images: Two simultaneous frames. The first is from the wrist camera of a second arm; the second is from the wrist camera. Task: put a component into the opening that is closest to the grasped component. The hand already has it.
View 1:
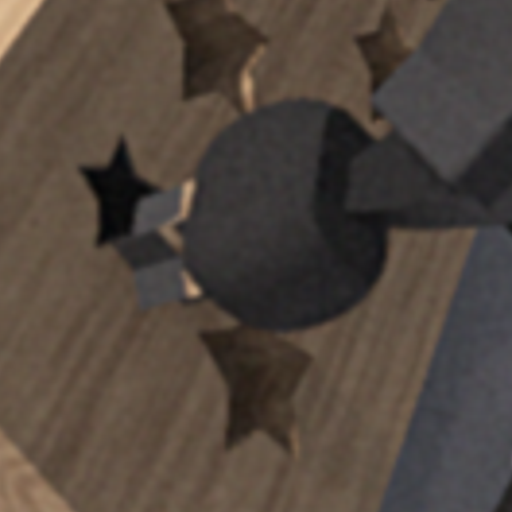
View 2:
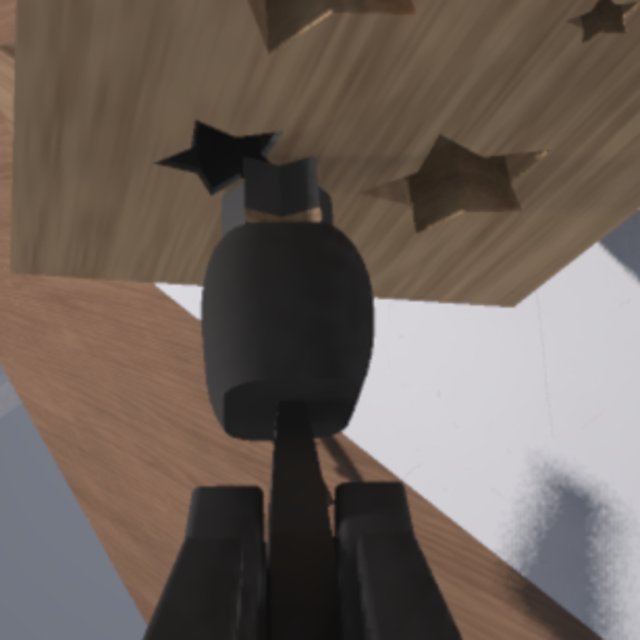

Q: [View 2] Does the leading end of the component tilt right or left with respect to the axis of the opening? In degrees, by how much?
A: Right, 1 deg

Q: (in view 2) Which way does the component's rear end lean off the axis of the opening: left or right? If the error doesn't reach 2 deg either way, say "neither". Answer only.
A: neither

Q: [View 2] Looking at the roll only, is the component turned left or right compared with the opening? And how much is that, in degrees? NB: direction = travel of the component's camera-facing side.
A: Left, 13 deg

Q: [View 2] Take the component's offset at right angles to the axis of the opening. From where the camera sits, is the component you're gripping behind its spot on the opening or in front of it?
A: Behind

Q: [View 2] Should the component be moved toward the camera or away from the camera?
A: toward the camera

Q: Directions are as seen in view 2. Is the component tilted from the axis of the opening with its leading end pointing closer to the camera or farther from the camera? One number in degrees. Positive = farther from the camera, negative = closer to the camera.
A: +3

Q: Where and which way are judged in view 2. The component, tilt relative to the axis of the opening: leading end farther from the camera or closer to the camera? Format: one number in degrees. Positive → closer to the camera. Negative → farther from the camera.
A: -3
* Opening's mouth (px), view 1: (123, 200)
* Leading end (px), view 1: (150, 260)
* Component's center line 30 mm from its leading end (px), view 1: (357, 192)
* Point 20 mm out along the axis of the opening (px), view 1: (255, 162)
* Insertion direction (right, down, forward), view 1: [-0.77, 0.23, 0.60]
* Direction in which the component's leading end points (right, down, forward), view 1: [-0.77, 0.29, 0.57]
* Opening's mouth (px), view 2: (226, 159)
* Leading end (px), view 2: (277, 183)
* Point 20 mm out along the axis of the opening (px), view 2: (231, 315)
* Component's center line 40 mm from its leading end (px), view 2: (294, 510)
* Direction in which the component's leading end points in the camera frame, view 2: [-0.07, -0.86, 0.50]
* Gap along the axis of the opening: 0.5 mm
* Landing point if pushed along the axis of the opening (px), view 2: (277, 180)
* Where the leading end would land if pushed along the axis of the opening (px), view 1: (147, 261)

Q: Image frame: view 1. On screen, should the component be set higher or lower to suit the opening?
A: higher

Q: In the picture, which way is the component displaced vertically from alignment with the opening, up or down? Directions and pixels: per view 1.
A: Down

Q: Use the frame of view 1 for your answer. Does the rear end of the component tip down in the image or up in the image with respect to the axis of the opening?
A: Up

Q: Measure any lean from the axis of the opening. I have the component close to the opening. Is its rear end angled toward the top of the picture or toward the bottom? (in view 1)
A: Top
